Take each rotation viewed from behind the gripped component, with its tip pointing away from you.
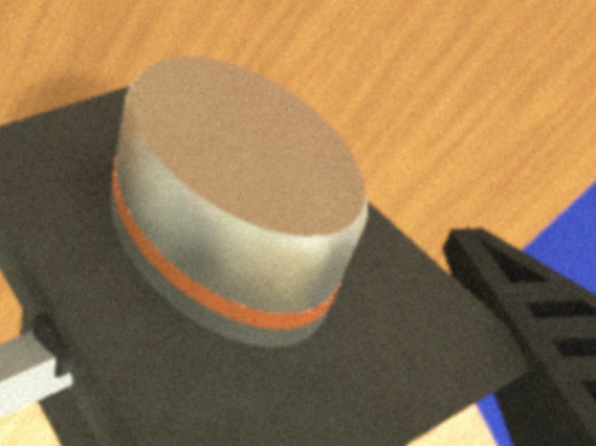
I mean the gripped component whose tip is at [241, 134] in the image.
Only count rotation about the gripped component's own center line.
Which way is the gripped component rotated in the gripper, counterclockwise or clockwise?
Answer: clockwise

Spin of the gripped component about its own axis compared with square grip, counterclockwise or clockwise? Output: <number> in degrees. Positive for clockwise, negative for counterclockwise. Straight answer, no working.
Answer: 27

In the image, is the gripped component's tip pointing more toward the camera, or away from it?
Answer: toward
